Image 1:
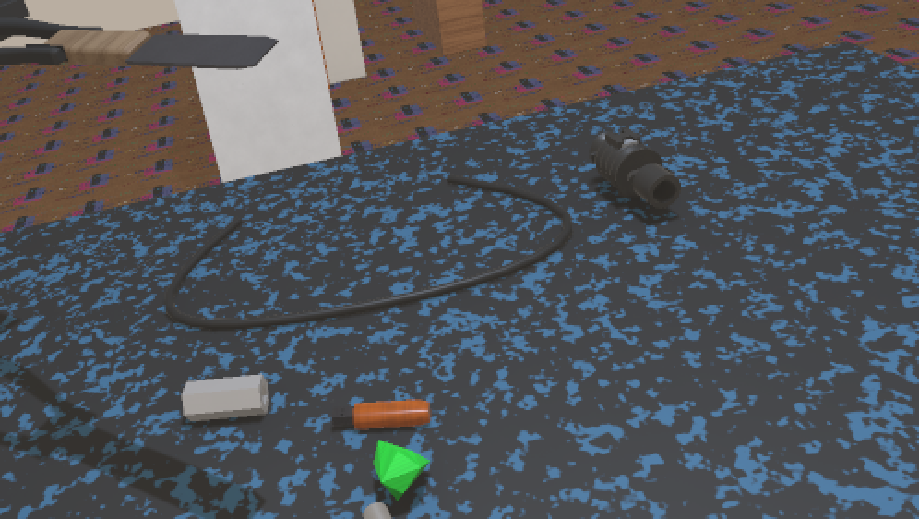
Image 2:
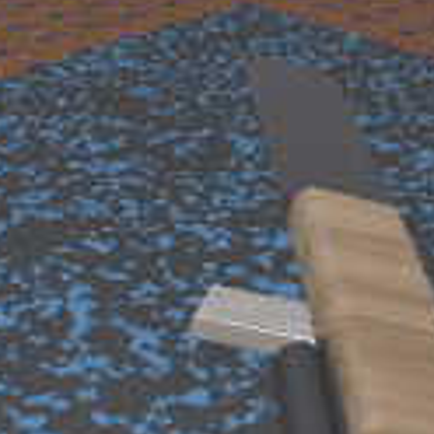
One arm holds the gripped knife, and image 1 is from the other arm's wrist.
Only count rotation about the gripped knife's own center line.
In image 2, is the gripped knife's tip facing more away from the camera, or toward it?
Away
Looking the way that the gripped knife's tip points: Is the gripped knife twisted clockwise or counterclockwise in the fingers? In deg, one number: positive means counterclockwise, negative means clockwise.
-12
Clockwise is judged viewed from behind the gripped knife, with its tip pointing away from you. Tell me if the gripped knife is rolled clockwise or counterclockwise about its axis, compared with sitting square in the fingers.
Clockwise
